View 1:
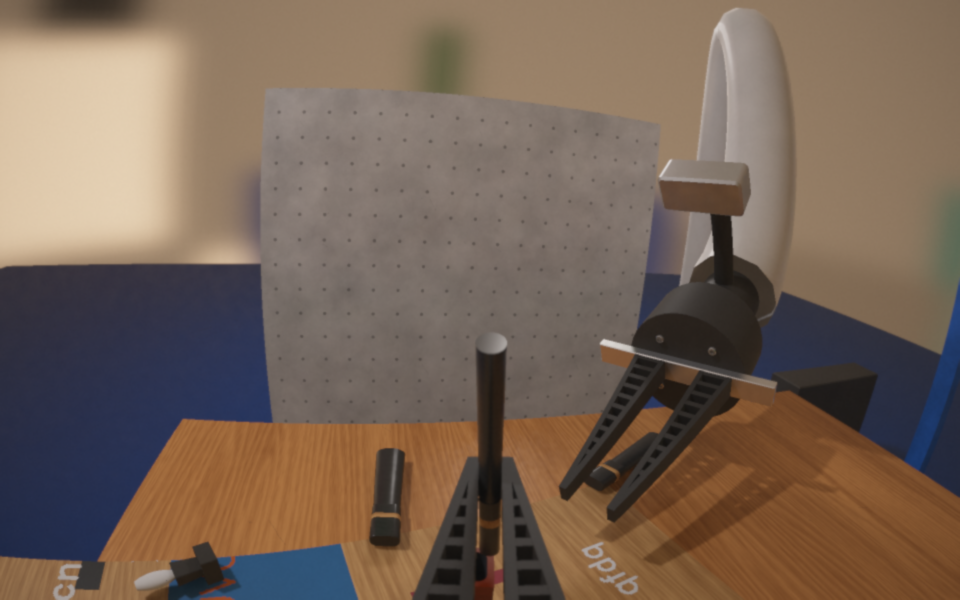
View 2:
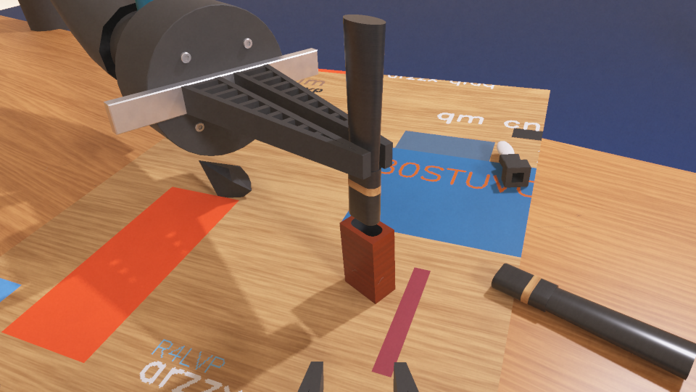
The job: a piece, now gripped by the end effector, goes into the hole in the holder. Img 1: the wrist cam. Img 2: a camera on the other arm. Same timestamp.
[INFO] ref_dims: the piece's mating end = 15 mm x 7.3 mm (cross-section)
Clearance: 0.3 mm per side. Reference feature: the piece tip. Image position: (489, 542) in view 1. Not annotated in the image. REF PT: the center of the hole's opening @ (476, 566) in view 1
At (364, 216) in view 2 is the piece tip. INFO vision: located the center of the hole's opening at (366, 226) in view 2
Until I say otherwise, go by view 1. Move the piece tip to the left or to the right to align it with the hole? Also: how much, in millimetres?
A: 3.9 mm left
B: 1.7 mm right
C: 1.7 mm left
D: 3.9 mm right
A
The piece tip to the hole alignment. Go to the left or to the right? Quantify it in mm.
Left, 3.9 mm
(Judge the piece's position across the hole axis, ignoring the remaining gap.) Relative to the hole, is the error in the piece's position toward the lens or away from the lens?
Away from the lens
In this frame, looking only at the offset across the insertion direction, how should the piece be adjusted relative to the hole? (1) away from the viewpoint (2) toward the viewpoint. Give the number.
2
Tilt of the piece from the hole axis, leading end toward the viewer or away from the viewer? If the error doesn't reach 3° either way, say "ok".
ok
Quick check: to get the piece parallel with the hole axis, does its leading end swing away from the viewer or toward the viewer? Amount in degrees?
Toward, 0.6°
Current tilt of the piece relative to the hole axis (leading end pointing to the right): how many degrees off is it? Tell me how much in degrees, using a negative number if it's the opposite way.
3.9
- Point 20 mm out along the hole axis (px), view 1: (480, 527)
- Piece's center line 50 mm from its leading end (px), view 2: (364, 101)
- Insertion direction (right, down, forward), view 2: [0.06, 0.81, 0.58]
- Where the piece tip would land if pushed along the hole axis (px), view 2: (365, 234)
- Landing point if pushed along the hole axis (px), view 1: (487, 560)
